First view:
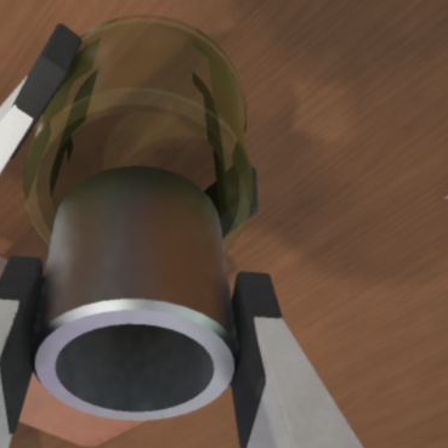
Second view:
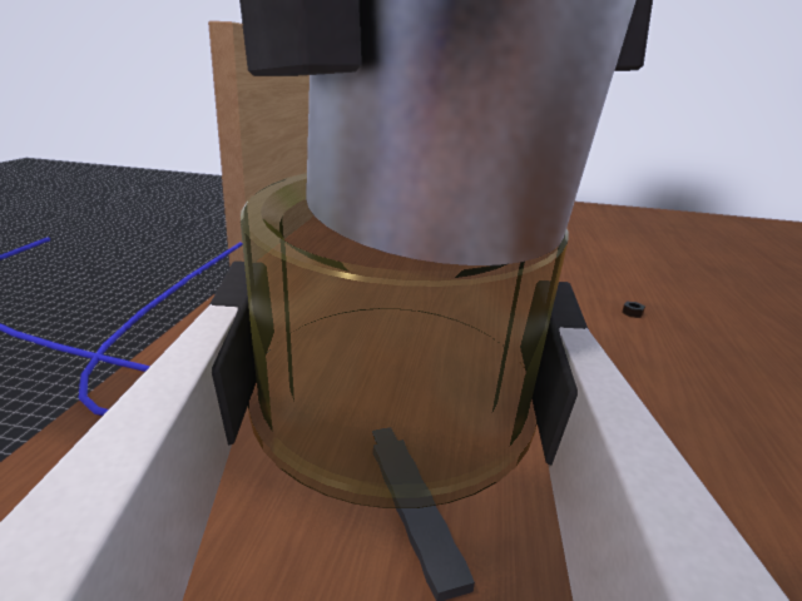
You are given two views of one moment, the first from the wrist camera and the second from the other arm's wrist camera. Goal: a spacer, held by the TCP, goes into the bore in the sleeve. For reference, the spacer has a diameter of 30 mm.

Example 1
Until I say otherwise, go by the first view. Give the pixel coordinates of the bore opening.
(137, 202)
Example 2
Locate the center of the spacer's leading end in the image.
(137, 236)
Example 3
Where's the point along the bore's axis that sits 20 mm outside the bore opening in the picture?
(130, 280)
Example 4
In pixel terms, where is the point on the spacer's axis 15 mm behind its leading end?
(135, 298)
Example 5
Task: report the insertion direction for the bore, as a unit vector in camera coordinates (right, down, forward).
[0.06, -0.70, 0.71]
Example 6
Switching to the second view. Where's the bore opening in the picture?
(405, 208)
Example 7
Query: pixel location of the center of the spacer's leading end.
(435, 205)
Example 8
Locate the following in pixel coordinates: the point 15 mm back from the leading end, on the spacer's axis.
(457, 68)
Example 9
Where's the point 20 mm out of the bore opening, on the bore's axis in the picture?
(416, 33)
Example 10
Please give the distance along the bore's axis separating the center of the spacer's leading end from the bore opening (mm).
2
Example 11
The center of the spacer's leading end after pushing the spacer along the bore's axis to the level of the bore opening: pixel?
(434, 223)
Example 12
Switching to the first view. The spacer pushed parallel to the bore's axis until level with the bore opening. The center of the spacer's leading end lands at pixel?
(137, 228)
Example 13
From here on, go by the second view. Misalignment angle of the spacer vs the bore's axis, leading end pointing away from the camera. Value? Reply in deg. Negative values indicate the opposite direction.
+1.1
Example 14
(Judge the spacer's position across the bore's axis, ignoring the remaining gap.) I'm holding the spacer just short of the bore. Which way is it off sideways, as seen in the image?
Right.
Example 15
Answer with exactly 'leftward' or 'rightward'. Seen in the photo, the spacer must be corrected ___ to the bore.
leftward
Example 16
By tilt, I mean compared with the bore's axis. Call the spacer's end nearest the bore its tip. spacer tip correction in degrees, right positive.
3.7
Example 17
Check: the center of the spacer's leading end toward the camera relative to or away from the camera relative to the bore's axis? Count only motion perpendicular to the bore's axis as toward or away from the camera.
Toward
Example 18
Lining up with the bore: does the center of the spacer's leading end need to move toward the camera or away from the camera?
Away
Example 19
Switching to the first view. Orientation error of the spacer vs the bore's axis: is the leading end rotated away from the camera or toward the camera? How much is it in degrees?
3.0 deg toward
